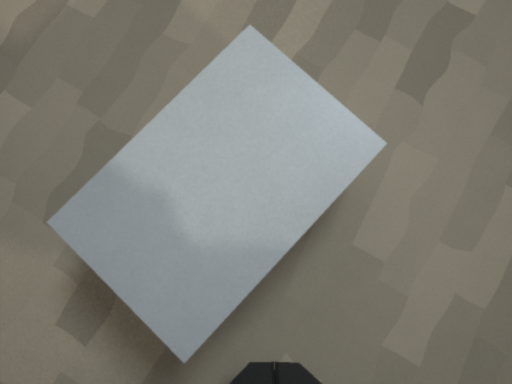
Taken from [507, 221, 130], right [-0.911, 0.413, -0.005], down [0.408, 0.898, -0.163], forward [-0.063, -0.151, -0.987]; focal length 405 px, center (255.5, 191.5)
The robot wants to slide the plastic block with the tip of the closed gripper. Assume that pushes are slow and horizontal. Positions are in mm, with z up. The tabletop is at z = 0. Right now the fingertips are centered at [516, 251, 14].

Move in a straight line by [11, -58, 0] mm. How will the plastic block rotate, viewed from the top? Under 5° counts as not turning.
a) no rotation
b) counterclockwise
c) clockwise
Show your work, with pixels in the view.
The push goes from [273, 373] to [156, 197].
In the view, it goes mostly up.
The center of mass is at [225, 194].
The push's line passes left of the center of mass.
Pushing up, left of the center of mass, turns it clockwise.
Answer: c

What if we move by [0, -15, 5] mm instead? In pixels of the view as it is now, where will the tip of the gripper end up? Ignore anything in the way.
[250, 323]
